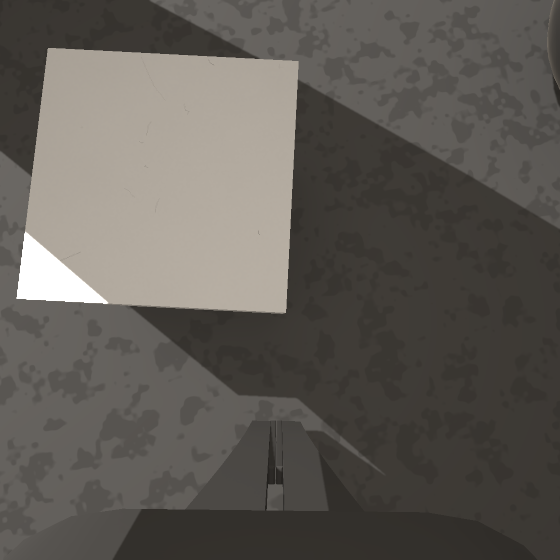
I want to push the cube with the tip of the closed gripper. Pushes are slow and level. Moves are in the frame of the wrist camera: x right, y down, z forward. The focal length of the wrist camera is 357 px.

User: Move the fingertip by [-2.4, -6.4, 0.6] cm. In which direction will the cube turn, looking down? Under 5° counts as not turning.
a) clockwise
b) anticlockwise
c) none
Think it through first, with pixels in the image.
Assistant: The push goes from [276, 426] to [213, 255].
In the image, it goes mostly up.
The center of mass is at [193, 212]. Projected to the push's height, it's at [205, 227].
The push's line passes through the center of mass.
Pushing up, through the center of mass, slides it with almost no turn.
Answer: c
